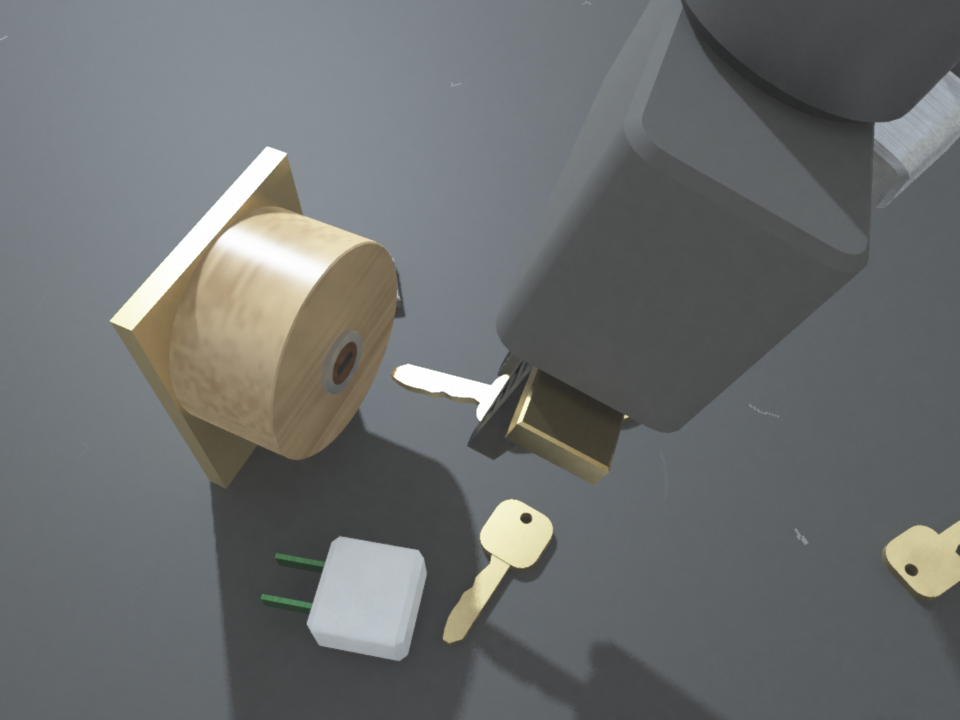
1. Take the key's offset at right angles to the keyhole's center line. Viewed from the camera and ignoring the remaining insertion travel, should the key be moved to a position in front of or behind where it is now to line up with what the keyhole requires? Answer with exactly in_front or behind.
behind
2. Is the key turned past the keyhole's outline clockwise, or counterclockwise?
clockwise
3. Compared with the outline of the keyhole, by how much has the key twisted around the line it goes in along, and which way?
Clockwise, 7°.
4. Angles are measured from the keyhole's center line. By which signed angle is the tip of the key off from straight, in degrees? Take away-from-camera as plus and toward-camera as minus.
+10°
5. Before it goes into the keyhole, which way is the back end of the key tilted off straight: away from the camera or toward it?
The back end is tilted 10° toward the camera.
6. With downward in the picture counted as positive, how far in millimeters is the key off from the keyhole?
-2.4 mm
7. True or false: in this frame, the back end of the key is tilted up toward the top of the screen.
True
